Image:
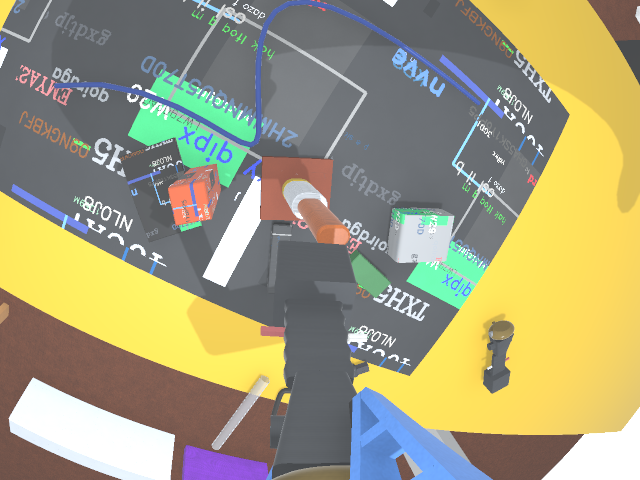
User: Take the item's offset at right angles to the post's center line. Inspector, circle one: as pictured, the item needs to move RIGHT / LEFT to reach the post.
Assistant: Right
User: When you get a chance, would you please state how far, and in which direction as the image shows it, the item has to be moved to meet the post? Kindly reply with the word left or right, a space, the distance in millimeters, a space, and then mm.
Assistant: right 12.4 mm
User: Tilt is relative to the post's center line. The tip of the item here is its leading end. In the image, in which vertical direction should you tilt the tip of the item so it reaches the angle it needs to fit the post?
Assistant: Down
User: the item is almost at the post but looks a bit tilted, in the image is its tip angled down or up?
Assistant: its tip is angled up.
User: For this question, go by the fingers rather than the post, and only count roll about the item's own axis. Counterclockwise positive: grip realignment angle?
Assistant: -30°
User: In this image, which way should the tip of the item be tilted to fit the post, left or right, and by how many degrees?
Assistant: Left, 8 degrees
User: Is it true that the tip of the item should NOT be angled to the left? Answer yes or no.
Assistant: no
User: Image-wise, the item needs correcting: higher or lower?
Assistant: Higher
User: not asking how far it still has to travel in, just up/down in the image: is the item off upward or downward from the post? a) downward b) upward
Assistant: a
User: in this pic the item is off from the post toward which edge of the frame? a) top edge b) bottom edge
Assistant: b
